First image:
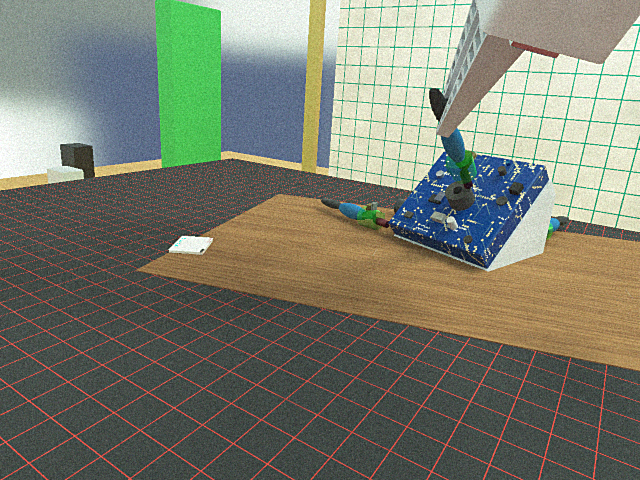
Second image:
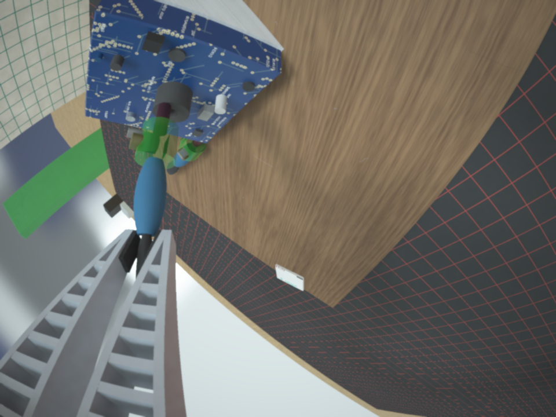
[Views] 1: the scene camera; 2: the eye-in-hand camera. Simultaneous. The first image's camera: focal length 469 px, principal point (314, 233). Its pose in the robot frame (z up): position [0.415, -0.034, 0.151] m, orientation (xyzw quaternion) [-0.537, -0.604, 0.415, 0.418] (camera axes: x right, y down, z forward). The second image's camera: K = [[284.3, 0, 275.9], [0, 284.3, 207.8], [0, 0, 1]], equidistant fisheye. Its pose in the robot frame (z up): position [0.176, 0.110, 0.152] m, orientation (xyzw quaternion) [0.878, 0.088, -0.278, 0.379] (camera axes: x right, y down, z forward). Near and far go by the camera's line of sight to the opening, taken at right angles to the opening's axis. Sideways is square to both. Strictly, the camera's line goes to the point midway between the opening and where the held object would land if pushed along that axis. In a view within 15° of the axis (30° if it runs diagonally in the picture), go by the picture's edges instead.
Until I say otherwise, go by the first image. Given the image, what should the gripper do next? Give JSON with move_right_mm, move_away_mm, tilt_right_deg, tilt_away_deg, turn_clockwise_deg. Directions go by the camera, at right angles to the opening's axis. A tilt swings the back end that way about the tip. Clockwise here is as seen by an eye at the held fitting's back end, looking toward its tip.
{"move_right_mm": -8.6, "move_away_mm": 2.4, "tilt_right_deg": -2, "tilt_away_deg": 2, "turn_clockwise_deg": 0}
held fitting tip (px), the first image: (468, 185)
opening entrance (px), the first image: (457, 190)
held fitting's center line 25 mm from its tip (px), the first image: (460, 162)
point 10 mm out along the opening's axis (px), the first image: (453, 181)
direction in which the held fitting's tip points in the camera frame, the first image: [0.46, 0.59, 0.66]
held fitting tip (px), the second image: (165, 106)
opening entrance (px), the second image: (170, 113)
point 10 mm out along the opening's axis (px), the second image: (167, 130)
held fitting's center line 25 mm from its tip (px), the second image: (156, 152)
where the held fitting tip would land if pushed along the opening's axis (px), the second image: (165, 103)
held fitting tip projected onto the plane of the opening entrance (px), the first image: (469, 187)
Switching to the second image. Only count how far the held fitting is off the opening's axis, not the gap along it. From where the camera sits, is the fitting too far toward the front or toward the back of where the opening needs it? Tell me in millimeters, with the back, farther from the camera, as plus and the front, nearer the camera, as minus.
-8.2 mm
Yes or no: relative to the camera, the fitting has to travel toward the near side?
No
